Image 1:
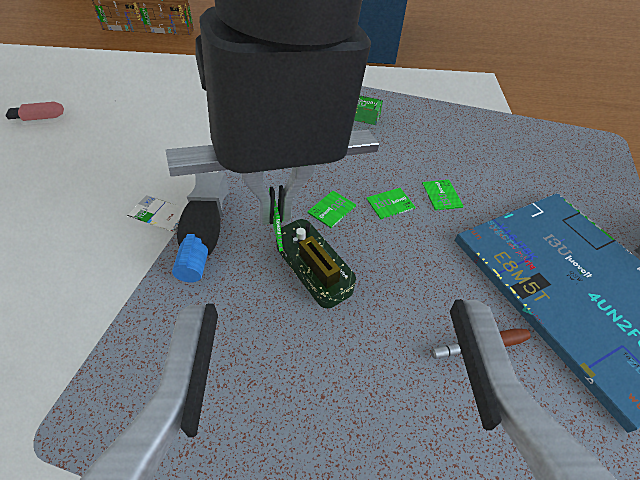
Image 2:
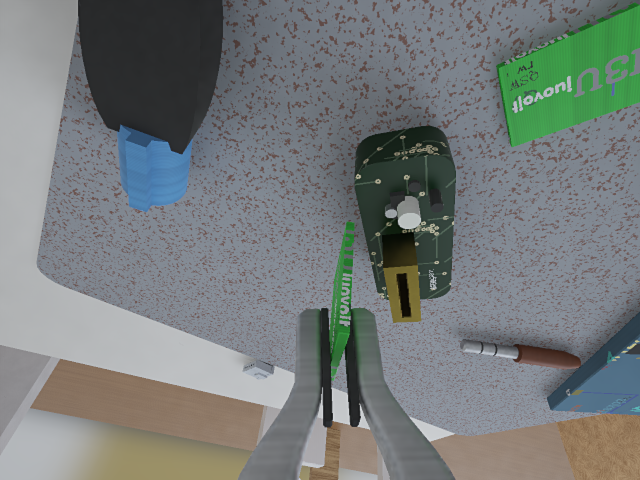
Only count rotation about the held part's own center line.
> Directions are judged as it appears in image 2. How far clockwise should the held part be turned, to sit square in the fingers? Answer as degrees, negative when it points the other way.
-6
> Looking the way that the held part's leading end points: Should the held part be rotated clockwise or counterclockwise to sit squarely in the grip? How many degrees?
6° counterclockwise
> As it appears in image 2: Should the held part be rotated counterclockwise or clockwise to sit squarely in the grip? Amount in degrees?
6° counterclockwise
